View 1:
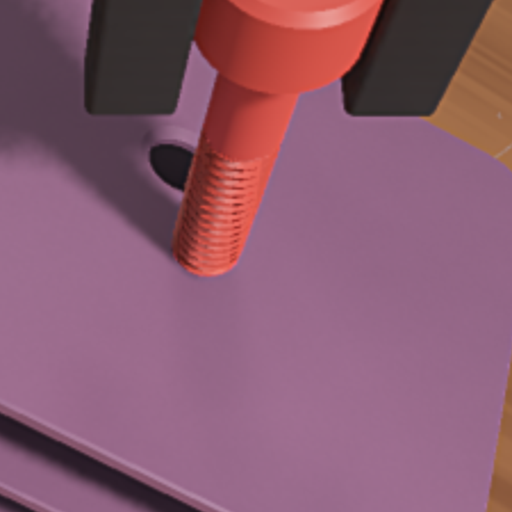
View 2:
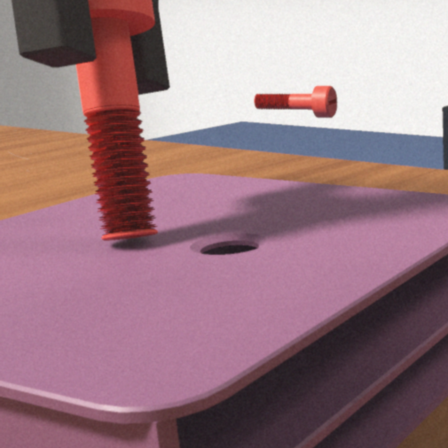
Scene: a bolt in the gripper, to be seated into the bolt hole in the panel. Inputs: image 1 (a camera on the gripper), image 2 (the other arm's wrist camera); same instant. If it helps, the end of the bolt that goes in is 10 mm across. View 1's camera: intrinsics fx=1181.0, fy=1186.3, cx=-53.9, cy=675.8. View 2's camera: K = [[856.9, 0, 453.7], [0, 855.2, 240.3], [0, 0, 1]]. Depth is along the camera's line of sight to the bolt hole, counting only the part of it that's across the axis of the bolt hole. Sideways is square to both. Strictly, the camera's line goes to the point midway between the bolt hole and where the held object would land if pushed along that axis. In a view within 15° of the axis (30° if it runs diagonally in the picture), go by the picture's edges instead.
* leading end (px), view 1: (205, 247)
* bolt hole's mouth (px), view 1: (183, 160)
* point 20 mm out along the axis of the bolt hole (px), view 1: (250, 41)
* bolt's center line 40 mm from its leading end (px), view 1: (280, 11)
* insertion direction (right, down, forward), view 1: [-0.27, 0.40, 0.88]
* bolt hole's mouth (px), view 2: (229, 243)
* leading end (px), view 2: (130, 237)
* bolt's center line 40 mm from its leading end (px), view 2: (98, 17)
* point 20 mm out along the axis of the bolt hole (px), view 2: (218, 133)
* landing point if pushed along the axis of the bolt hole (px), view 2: (131, 245)
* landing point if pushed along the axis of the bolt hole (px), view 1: (200, 255)
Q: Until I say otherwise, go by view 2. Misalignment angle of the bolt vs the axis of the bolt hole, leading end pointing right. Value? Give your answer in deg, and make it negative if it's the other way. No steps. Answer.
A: +1
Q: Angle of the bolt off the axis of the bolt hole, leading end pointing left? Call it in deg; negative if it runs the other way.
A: -1
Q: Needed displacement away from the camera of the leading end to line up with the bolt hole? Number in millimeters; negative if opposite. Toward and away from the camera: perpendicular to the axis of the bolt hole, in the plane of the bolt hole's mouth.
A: -6.0
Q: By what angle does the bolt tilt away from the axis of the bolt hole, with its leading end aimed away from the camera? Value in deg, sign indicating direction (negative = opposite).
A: -18
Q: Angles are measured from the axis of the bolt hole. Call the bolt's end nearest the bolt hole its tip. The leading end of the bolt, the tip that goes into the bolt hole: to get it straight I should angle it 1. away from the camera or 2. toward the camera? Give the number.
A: 1
